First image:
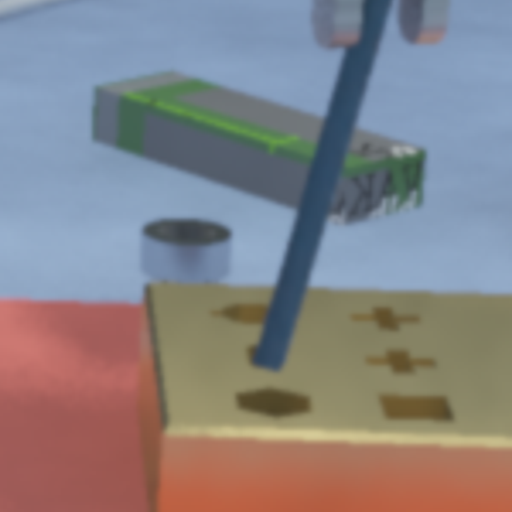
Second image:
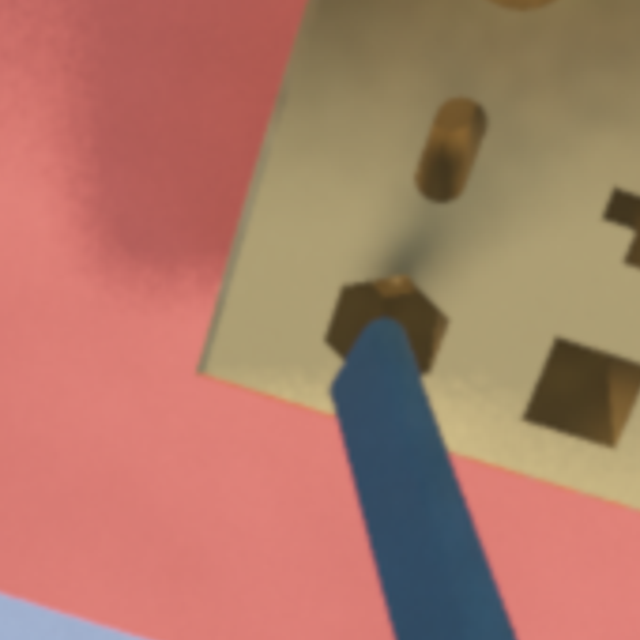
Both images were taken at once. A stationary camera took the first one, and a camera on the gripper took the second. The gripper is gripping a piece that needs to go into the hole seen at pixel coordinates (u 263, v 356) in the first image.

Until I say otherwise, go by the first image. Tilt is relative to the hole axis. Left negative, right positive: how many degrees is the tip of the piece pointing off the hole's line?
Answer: -12.2°

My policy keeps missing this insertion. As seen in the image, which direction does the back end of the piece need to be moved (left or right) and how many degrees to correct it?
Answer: Left, 12.2 degrees

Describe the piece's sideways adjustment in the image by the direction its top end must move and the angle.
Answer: Left, 12.2°

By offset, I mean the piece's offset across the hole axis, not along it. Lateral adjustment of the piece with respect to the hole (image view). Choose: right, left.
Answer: Left

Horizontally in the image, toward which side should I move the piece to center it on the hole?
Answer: The left.

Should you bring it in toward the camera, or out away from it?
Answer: Out away from it

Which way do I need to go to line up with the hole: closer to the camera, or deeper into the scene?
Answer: Deeper into the scene.

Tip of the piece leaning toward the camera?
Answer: Yes
